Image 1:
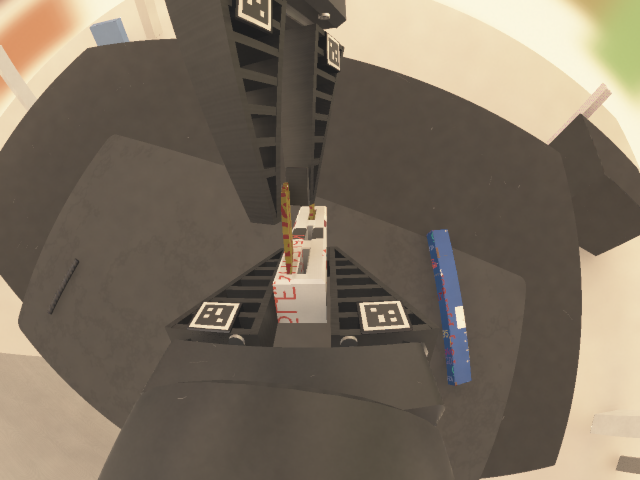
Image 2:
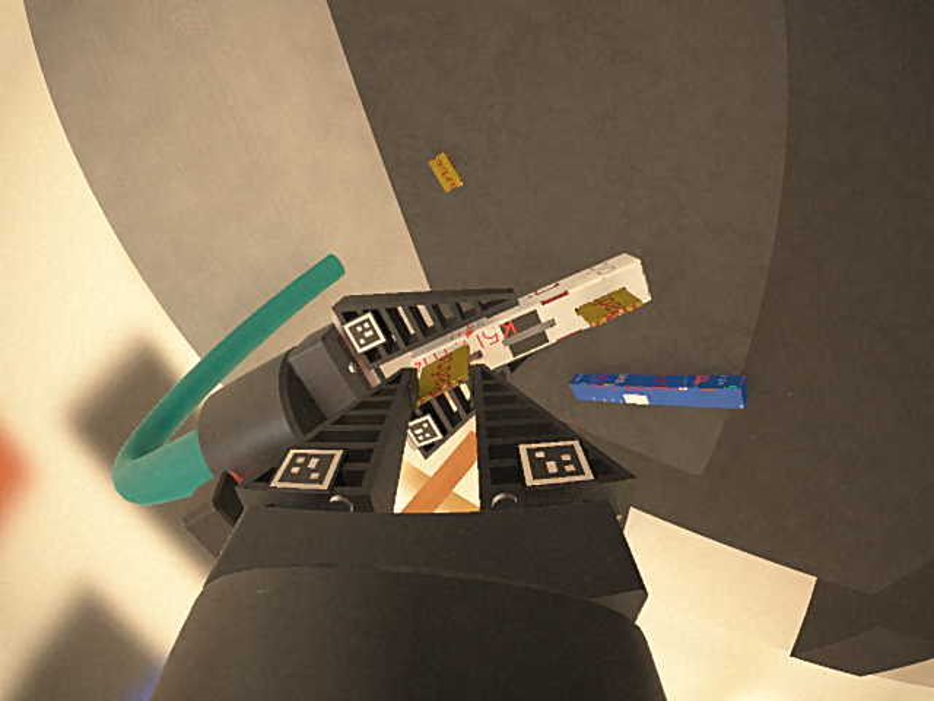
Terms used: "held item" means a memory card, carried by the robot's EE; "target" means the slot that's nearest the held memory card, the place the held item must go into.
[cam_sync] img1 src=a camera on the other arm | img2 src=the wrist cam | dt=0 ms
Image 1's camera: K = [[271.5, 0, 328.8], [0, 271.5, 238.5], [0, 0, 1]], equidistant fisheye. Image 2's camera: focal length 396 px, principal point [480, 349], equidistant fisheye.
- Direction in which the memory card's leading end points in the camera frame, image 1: [0.02, 0.93, 0.36]

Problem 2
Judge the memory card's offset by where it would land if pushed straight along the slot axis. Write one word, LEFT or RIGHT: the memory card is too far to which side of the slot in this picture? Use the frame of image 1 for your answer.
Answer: LEFT

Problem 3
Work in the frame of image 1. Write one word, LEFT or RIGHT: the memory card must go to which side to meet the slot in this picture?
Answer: RIGHT

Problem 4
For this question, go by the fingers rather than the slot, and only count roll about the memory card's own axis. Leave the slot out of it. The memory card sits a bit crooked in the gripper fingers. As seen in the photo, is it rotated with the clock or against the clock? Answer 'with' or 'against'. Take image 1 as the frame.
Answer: against

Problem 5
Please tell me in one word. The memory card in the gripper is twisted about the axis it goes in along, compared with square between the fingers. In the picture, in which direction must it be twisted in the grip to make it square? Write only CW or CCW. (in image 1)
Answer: CW
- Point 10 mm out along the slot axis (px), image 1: [302, 237]

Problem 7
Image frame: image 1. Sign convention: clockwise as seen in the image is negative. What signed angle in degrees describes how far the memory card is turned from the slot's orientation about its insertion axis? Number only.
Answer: 5

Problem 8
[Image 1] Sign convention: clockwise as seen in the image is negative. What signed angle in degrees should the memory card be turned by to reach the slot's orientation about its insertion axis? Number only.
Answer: -5
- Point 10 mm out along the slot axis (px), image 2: [456, 374]
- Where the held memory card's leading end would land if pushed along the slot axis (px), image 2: [445, 356]
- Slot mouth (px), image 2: [456, 364]
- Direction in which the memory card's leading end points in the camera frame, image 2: [-0.04, -0.37, 0.93]
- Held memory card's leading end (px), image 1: [290, 261]

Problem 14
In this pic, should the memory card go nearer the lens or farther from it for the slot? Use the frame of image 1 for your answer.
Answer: Farther

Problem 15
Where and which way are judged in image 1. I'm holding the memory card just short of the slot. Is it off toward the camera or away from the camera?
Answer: It's off toward the camera.
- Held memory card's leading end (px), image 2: [445, 357]
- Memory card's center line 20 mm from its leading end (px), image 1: [286, 216]
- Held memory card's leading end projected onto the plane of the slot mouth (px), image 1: [290, 262]
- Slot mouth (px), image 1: [303, 259]
